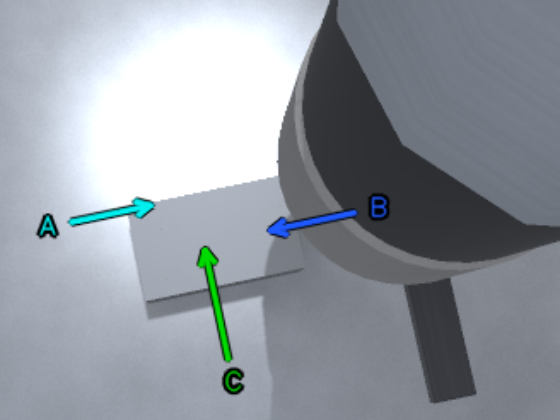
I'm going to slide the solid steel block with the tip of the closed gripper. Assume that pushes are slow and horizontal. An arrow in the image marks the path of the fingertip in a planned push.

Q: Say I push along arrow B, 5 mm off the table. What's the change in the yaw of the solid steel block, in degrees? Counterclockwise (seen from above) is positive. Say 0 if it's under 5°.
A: 0
